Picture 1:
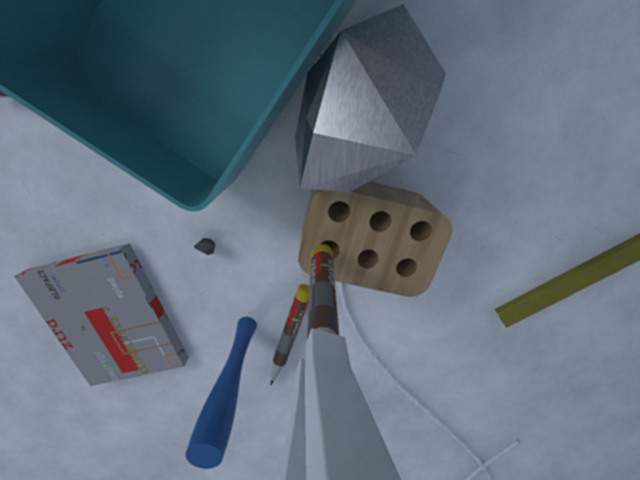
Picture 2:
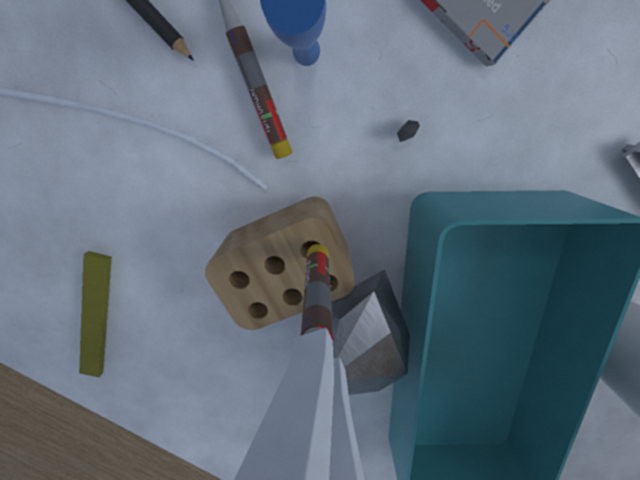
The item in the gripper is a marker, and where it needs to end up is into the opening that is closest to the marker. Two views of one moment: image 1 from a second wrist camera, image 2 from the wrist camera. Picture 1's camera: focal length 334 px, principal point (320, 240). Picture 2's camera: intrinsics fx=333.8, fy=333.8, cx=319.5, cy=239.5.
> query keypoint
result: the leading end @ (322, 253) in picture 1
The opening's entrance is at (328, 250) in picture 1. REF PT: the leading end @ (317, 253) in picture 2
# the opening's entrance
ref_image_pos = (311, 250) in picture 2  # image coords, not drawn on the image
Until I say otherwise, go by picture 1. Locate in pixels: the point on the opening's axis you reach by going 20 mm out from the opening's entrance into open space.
(329, 266)
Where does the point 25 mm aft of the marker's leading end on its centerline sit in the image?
(322, 274)
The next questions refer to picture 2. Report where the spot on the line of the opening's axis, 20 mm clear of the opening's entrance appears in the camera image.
(310, 266)
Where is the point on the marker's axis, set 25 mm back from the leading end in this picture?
(317, 274)
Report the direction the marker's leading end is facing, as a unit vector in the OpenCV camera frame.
[0.00, -0.38, 0.92]
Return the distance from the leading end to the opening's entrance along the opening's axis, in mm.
6.7
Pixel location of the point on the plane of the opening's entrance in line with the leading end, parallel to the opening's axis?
(317, 248)
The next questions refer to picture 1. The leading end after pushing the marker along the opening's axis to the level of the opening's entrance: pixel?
(322, 248)
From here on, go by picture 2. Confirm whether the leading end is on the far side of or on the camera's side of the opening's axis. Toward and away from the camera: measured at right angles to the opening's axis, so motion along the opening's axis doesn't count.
camera's side
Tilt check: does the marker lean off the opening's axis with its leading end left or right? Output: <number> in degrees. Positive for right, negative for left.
0
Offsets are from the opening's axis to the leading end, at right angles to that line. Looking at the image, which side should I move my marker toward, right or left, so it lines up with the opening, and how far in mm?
Left, 3.7 mm
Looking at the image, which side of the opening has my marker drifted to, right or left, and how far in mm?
Right, 3.7 mm
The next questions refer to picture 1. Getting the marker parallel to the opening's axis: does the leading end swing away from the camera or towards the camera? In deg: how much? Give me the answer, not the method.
0 degrees
